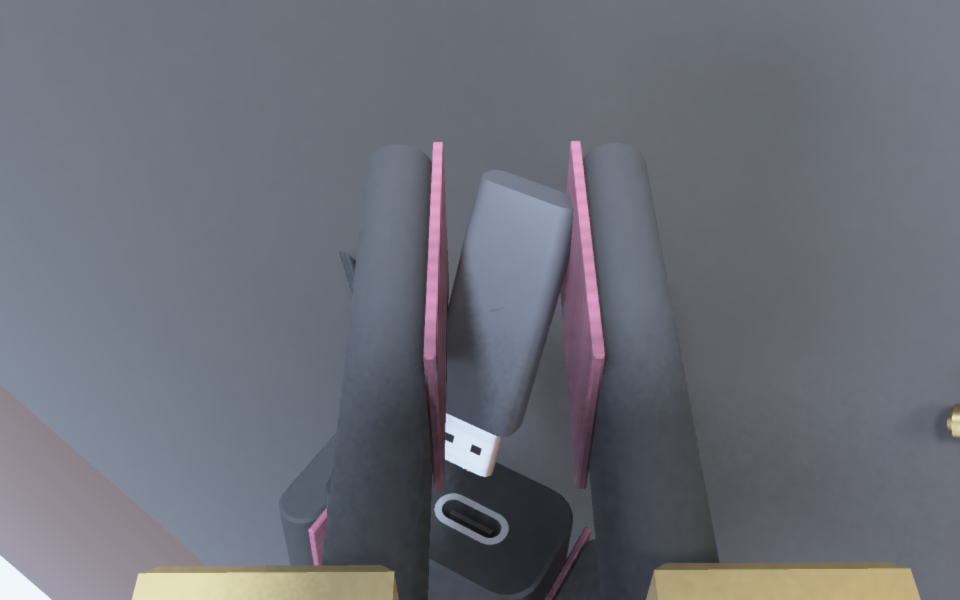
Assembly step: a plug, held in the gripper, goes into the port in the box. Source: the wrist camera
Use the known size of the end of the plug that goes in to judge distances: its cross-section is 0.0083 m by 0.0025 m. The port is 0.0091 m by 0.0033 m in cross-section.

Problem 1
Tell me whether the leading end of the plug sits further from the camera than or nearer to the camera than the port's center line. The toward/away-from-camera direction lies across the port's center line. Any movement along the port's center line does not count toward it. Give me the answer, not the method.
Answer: Nearer
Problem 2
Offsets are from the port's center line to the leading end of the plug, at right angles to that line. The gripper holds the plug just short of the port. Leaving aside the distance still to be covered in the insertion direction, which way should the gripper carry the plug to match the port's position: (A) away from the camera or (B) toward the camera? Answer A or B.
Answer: A
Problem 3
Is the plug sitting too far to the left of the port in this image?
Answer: Yes
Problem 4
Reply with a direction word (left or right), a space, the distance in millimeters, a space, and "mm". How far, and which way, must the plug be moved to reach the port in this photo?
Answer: right 1.6 mm
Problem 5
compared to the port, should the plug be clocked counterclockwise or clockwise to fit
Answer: clockwise
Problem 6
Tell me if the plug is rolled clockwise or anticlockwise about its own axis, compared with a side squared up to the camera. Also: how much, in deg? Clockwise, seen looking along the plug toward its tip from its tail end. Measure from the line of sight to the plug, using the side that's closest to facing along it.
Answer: Clockwise, 18°
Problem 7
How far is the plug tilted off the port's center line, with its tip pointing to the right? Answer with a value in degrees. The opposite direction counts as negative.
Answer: -10
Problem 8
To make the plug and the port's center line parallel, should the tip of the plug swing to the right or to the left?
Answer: Right
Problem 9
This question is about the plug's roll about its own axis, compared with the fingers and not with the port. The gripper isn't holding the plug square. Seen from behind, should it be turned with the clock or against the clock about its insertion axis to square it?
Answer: It should be turned against the clock.
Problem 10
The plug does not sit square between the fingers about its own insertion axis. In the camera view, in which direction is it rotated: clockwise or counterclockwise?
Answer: Clockwise
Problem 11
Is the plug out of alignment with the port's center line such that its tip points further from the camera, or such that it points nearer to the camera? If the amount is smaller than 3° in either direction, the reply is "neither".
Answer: Nearer
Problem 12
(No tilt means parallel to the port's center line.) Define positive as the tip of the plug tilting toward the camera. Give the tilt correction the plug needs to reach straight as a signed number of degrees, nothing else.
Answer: -19
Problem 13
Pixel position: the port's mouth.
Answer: (471, 518)
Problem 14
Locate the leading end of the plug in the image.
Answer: (460, 461)
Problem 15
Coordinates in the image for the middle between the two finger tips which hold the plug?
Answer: (505, 216)
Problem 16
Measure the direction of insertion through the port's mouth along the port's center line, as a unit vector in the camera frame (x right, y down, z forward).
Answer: [-0.03, 0.72, 0.70]
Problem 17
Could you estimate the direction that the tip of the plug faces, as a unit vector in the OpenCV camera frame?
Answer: [-0.22, 0.88, 0.42]
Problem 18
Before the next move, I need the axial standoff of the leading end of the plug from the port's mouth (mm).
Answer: 20.3 mm
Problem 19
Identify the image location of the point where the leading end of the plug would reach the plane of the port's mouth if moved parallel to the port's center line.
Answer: (457, 551)
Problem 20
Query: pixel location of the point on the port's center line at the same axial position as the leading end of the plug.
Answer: (475, 427)
